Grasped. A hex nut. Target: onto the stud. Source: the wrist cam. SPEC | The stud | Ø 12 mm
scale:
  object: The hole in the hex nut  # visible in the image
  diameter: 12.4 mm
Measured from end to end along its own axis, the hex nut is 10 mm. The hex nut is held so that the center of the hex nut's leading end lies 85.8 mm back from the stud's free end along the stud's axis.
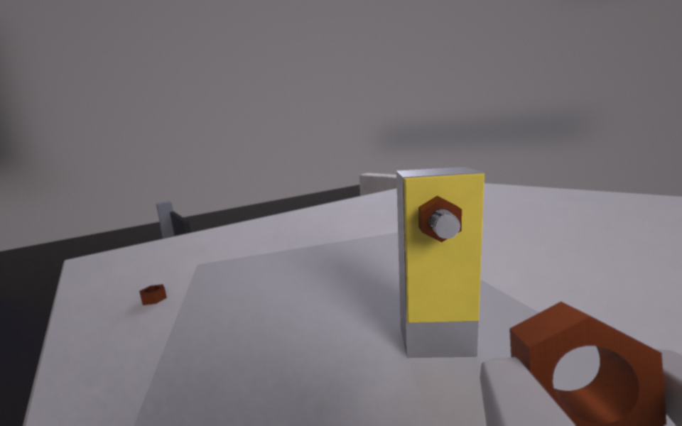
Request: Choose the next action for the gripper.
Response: Swing the hex nut's rear end 8° right and 15° toward the bottom of the picture, pivoting on its leading end. Shift the hex nut 1.9 mm toward the top of the picture. Then slide it straight on.
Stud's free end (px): x=447, y=227
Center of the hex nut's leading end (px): x=563, y=358
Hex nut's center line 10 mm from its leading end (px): x=594, y=383
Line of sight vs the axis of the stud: 22°
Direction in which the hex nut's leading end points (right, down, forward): [0.19, 0.03, 0.98]
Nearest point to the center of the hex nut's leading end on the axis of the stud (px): x=566, y=349
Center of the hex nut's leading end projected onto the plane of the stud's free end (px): x=446, y=231
